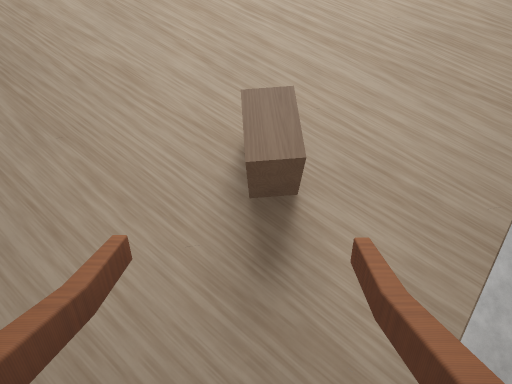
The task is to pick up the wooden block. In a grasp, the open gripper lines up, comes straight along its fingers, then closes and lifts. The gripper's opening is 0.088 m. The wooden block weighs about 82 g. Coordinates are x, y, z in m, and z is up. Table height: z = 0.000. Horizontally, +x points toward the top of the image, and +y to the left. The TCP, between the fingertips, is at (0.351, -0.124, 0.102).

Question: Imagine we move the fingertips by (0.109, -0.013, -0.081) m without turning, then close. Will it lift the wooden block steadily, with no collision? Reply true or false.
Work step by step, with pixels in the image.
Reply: Open fingertips: (212, 142) and (322, 142)
Their height above the table: 0.021 m
Way in: clear.
The fingers overlap it by 0.053 m from their tips.
Width at the pads: 0.040 m
Once gripped, the pads press on it head-on.
Weight: about 82 g
Center of mass: (270, 144)
The pads can hold that.
Answer: true

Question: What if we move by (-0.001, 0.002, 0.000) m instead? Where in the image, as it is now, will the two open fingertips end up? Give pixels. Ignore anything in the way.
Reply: (124, 250) and (346, 253)

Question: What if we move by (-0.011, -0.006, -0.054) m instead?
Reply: (178, 293) and (340, 296)

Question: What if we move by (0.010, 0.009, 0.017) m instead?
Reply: (90, 208) and (333, 210)

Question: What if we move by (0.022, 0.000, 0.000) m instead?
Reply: (139, 197) and (344, 198)

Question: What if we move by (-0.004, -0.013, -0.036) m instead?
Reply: (183, 274) and (360, 277)

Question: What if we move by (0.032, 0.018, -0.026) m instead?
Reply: (127, 201) and (293, 202)

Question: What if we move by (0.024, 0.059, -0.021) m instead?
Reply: (41, 213) and (214, 214)
